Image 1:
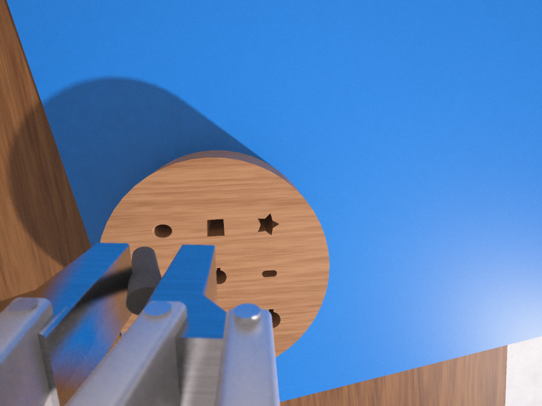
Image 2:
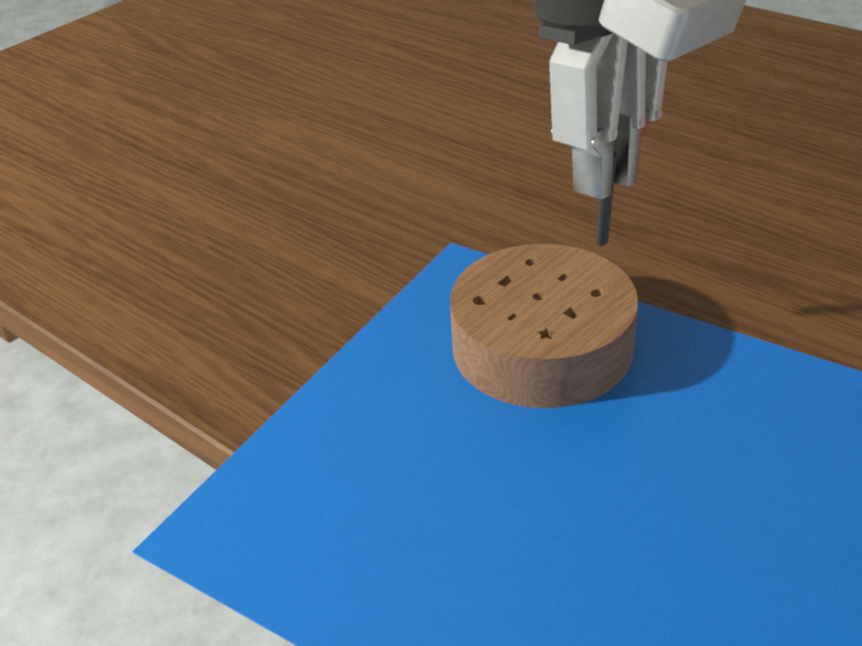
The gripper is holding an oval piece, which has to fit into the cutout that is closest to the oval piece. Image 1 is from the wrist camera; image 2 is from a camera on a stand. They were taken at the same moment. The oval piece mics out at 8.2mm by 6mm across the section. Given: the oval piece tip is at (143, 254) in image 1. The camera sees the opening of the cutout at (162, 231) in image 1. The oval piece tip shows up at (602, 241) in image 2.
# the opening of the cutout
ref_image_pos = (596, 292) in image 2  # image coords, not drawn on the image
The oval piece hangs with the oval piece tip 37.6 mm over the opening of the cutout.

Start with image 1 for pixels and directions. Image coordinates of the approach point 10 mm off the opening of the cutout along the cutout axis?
(158, 237)
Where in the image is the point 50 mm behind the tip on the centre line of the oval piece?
(145, 281)
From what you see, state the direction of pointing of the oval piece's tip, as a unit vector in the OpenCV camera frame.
[-0.30, -0.03, 0.95]
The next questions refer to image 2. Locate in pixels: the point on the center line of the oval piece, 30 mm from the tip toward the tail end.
(605, 206)
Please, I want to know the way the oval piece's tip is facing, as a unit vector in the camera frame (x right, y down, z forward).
[0.08, 0.56, 0.82]
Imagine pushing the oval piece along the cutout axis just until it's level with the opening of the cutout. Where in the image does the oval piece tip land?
(599, 293)
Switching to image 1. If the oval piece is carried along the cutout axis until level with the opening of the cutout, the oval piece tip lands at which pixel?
(161, 227)
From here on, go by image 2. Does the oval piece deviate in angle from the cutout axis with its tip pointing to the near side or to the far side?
Far side
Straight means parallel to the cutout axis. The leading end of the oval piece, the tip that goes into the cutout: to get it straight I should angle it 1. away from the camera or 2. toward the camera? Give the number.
2
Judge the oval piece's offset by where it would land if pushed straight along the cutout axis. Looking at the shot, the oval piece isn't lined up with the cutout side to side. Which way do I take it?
Left
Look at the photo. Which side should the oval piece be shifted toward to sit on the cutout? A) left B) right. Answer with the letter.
A
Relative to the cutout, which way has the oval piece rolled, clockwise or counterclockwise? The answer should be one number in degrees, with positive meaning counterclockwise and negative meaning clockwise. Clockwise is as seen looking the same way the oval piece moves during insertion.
-2
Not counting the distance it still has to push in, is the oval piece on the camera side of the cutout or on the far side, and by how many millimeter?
On the camera side, 0.9 mm.
